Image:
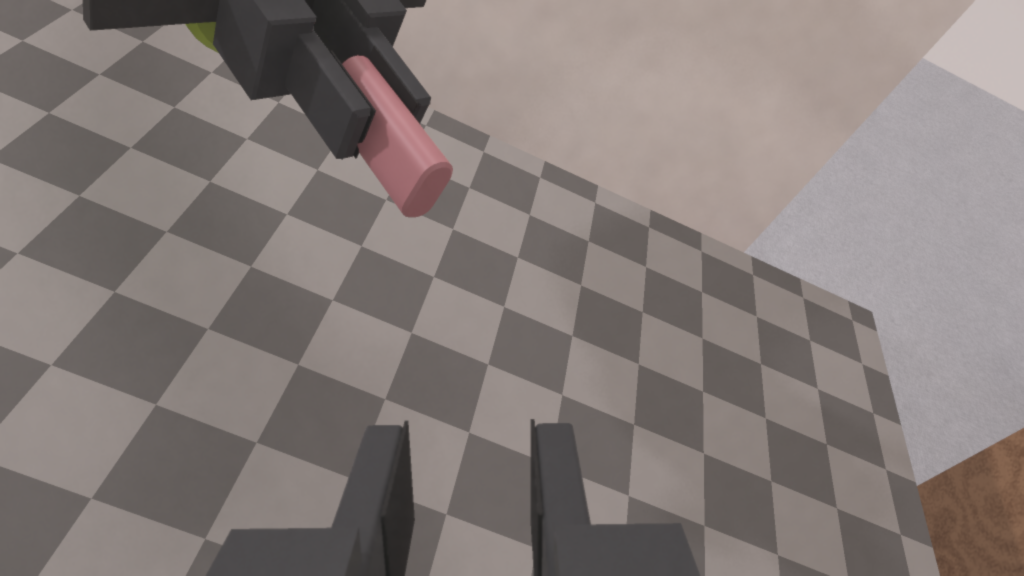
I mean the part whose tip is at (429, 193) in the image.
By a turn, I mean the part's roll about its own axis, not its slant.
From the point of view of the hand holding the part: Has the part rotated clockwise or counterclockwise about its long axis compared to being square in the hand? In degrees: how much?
15 degrees counterclockwise
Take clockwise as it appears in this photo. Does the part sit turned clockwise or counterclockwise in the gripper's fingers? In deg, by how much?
15 degrees clockwise
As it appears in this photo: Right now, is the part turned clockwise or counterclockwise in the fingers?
Clockwise
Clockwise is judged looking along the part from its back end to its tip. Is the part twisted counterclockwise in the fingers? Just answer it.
Yes
